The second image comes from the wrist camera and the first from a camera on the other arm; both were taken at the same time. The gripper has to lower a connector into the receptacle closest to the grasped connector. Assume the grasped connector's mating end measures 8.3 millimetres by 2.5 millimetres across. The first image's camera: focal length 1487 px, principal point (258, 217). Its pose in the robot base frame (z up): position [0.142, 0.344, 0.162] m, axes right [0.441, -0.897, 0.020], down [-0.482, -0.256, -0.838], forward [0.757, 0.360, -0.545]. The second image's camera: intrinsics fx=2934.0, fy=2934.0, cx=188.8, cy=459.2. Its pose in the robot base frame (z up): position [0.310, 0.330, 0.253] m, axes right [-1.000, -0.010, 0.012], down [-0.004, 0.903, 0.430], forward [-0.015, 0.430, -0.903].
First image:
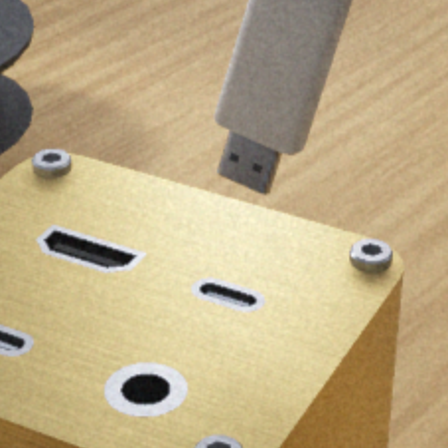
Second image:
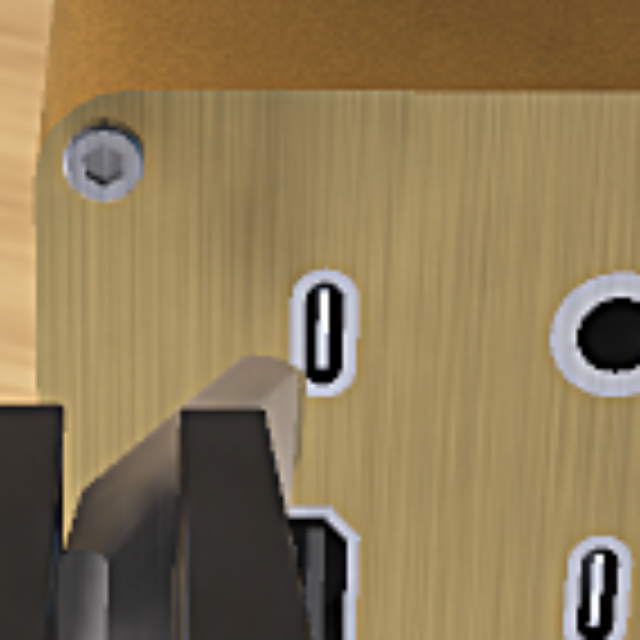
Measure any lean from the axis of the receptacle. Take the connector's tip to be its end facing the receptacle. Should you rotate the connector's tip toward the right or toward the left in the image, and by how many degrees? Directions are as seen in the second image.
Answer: Toward the left, 17°
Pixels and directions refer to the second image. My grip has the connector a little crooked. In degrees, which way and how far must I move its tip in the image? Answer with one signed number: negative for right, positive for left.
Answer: 17°
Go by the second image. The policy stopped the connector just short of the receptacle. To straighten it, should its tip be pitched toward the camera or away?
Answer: Its tip should be pitched toward the camera.
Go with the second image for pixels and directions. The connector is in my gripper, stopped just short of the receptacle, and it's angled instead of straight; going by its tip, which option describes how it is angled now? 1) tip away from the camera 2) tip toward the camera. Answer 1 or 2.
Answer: 1
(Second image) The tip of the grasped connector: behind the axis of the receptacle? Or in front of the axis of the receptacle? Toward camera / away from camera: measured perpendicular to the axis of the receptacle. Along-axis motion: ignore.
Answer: In front
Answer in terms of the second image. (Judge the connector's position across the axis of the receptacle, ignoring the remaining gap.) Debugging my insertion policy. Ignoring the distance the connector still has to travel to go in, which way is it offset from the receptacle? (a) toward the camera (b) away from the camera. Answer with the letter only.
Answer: a
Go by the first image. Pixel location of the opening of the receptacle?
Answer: (228, 294)
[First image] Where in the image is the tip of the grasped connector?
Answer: (242, 183)
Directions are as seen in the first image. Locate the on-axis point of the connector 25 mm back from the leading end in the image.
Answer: (296, 11)
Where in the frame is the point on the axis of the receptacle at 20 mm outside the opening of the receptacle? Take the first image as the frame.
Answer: (229, 174)
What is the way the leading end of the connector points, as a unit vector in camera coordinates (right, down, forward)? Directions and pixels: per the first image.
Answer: [-0.29, 0.90, 0.33]
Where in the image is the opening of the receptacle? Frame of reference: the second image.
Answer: (323, 333)
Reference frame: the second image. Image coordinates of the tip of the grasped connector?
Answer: (288, 417)
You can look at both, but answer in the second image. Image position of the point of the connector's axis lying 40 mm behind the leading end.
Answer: (115, 580)
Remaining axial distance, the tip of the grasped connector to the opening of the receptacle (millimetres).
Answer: 17 mm
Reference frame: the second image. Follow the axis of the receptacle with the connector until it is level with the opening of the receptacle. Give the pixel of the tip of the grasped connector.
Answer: (279, 330)
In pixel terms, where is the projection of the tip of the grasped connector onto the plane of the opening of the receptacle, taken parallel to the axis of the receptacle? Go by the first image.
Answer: (241, 282)
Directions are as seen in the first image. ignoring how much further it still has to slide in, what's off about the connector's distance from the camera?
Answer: it's too far
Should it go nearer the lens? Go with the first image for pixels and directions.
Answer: Yes
